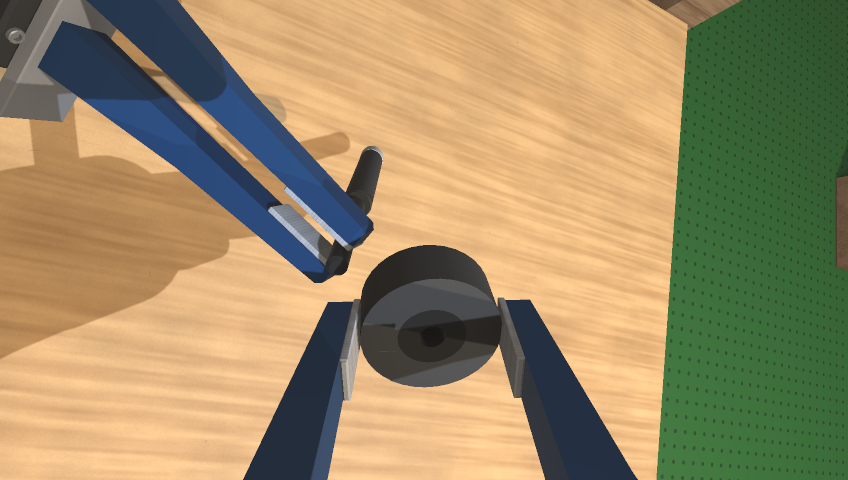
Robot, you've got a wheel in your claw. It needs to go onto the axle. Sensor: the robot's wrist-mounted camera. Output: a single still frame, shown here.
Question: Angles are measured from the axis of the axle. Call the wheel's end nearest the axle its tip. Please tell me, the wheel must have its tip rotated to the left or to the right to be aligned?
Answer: To the right.
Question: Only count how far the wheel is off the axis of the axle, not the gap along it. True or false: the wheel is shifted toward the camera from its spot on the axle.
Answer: False
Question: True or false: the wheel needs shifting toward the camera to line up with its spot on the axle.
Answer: True
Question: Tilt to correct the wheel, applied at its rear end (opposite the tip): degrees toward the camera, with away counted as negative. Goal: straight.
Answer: 6.4°
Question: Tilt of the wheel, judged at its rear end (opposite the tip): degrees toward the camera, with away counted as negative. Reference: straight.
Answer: -6.4°
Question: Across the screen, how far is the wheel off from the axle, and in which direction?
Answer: 26.9 mm to the right
